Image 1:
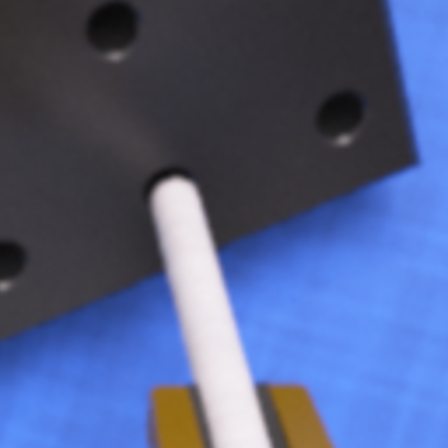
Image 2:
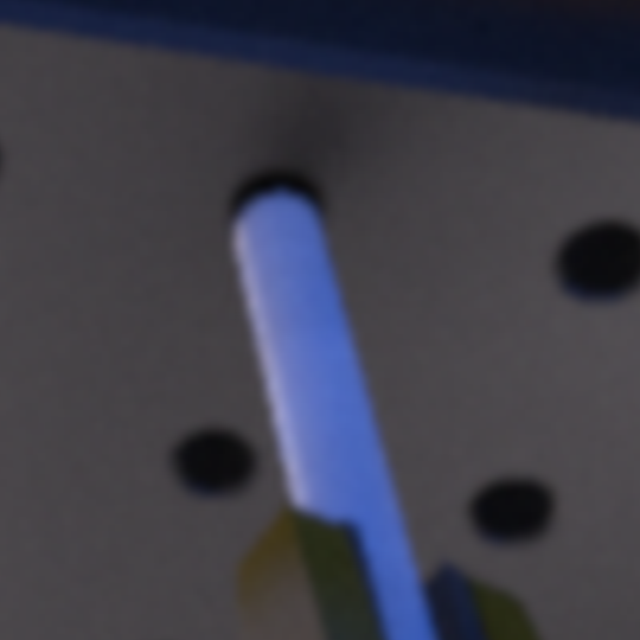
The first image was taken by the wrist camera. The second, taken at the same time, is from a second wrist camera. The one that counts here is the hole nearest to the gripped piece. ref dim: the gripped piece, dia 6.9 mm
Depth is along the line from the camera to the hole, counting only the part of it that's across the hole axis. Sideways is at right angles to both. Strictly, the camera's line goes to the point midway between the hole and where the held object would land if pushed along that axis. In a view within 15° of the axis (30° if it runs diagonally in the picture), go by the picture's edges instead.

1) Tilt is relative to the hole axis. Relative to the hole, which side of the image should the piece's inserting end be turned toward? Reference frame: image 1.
Left
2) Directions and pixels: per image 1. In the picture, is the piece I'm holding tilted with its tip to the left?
No
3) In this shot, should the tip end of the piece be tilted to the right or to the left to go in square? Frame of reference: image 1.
It should be tilted to the left.
